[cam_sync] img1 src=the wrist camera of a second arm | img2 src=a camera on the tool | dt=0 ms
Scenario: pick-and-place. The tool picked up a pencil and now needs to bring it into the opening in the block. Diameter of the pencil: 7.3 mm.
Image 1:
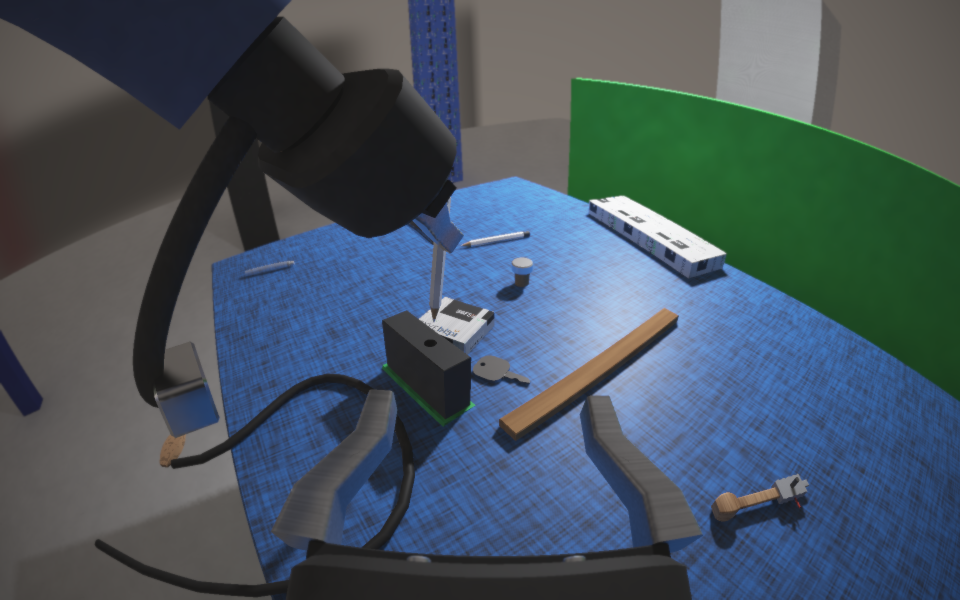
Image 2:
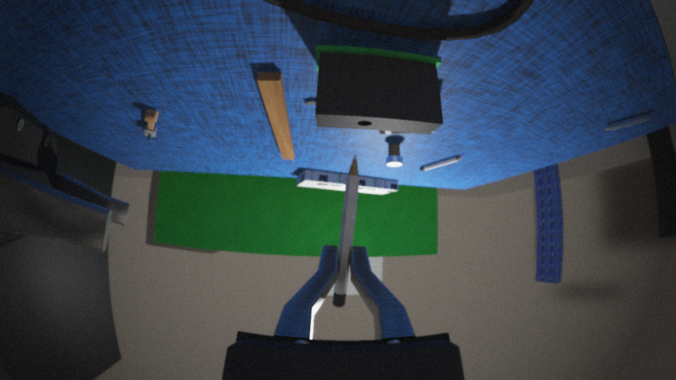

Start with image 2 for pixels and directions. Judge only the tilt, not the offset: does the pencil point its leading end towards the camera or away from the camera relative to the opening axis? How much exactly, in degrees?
Towards, 3°
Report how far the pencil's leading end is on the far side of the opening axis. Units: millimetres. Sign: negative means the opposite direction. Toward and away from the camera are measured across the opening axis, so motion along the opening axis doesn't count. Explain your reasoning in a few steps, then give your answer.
Image 2: leading end at (355, 154), opening at (364, 123)
Image 1: leading end at (433, 322), opening at (430, 343)
Let g be the gap along the axis, d the offset away from image 2's camera, and s the offset to the right in image 2
s ≈ -4.9 mm
In image 2 it looks 17.0 mm out along the axis: 0.94 g + 0.35 d + 0.01 s = 17.0
In image 1 it looks 2.7 mm across the axis (right is positive): 0.75 d - 0.66 s = 2.7
Solving: g = 18.4 mm, d = -0.7 mm
Answer: -0.7
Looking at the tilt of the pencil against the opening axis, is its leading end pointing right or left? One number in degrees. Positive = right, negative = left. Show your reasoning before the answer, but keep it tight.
Leading end at (355, 154)
50 mm back along its center line: (345, 244)
If it were straight, that would be at (352, 245)
The difference has a component of 7.2 px left
At about 1.84 px/mm, that's 7.2 / 1.84 = 3.9 mm
Its tail end leans asin(3.9 / 50) = 4° that way, so its leading end points right
Answer: 4
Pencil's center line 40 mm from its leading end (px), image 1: (438, 263)
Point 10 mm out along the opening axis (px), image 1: (429, 330)
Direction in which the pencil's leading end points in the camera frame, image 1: [-0.12, 0.85, 0.51]
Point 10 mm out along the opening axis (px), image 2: (364, 140)
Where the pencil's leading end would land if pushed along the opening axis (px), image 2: (355, 122)
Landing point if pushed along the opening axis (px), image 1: (434, 346)
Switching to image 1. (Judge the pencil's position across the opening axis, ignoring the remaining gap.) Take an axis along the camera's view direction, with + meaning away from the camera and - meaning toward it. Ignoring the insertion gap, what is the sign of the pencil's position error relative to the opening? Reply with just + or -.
-
